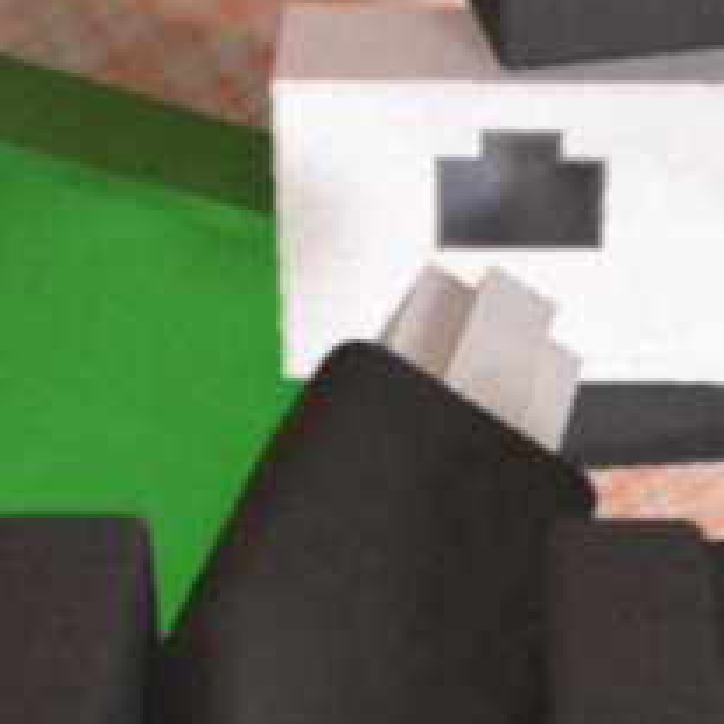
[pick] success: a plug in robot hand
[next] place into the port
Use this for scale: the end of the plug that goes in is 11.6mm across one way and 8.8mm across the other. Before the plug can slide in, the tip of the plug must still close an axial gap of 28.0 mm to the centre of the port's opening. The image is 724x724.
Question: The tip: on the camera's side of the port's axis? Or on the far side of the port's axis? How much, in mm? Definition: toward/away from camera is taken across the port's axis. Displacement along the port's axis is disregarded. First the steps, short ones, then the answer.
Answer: Tip at [481, 343], port at [520, 204]
Gap along the axis ≈ 28.0 mm
Pushed straight in, it lands at [481, 152]
Its miss has a component of 52.3 px towards the camera
Scale that way ≈ 12.17 px/mm
Offset = 52.3 / 12.17 = 4.3 mm
Final answer: 4.3 mm to the camera's side

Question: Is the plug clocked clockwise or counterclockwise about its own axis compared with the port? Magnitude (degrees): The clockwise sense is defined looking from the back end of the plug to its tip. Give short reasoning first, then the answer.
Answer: Across its tip, its midline runs from [404, 294] to [558, 391]
Matched to the port, that would run from [392, 333] to [572, 352]
So it's rolled about 31° clockwise
Final answer: 31° clockwise

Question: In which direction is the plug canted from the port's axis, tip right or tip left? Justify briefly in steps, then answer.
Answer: Tip at [481, 343]
30 mm back along its center line: [370, 629]
If it were straight, that would be at [481, 636]
The difference has a component of 111.7 px left
At about 19.35 px/mm, that's 111.7 / 19.35 = 5.8 mm
Its back end leans asin(5.8 / 30) = 11° that way, so its tip points right
Final answer: right

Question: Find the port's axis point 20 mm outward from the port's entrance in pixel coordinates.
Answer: [525, 337]

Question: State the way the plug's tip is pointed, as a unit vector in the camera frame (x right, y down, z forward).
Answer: [0.21, -0.54, 0.82]
